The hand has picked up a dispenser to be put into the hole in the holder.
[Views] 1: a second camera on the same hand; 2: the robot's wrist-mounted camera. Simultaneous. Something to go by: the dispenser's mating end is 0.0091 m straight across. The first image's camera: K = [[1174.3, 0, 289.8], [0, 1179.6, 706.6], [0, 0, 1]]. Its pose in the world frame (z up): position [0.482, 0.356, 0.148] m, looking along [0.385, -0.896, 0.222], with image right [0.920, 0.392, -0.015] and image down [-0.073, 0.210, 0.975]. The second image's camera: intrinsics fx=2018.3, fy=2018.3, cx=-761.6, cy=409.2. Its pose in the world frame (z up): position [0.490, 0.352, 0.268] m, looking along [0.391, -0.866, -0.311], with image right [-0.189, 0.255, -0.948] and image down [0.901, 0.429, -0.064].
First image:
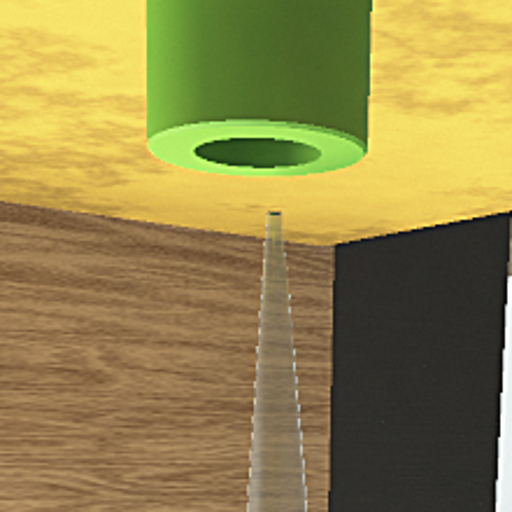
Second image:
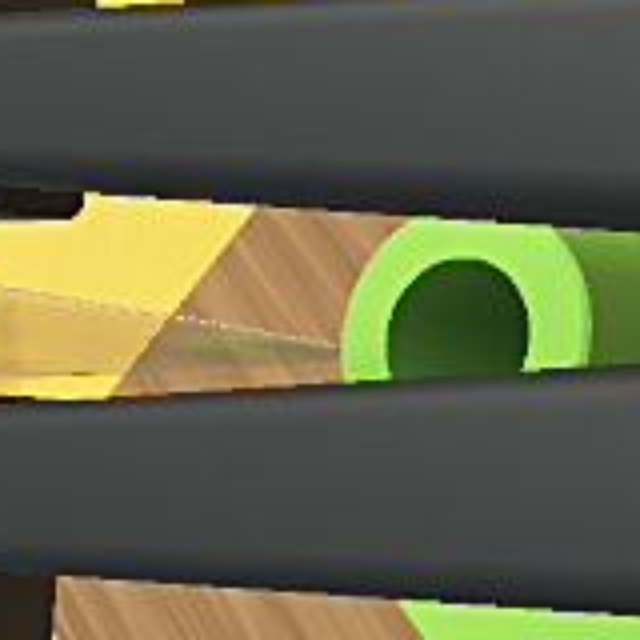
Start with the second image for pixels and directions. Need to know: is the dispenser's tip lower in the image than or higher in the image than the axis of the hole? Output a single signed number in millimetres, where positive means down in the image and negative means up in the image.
2.3
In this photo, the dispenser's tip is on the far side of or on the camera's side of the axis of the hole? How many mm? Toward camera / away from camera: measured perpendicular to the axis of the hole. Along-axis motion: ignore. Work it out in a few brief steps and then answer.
The second image: tip at [331, 354], hole at [454, 338]
The first image: tip at [274, 213], hole at [257, 153]
Let g be the gap along the axis, d the offset away from the second image's camera, and s the offset downward in the second image
s ≈ 2.3 mm
In the second image it looks 9.0 mm out along the axis: 0.66 g + 0.75 d - 0.01 s = 9.0
In the first image it looks 6.2 mm out along the axis: 0.98 g + 0.21 d + 0.01 s = 6.2
Solving: g = 4.6 mm, d = 8.0 mm
Final answer: 8.0 mm to the far side
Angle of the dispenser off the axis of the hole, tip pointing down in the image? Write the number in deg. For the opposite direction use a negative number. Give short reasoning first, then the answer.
Tip at [331, 354]
30 mm back along its center line: [56, 335]
If it were straight, that would be at [50, 327]
The difference has a component of 7.3 px down in the image
At about 12.1 px/mm, that's 7.3 / 12.1 = 0.6 mm
Its rear end leans asin(0.6 / 30) = 1° that way, so its tip points up in the image
Final answer: -1
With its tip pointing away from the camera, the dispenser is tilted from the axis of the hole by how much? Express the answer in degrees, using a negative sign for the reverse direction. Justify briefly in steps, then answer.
Tip at [331, 354]
30 mm back along its center line: [56, 335]
If it were straight, that would be at [50, 327]
The difference has a component of 7.3 px towards the camera
At about 8.31 px/mm, that's 7.3 / 8.31 = 0.9 mm
Its rear end leans asin(0.9 / 30) = 2° that way, so its tip points away from the camera
Final answer: 2
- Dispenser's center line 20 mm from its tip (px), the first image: [276, 392]
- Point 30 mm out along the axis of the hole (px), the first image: [255, 439]
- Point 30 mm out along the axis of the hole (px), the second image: [169, 310]
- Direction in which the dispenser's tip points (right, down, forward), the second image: [0.94, 0.04, 0.34]
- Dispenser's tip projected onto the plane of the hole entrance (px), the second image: [371, 357]
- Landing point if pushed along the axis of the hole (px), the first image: [274, 170]
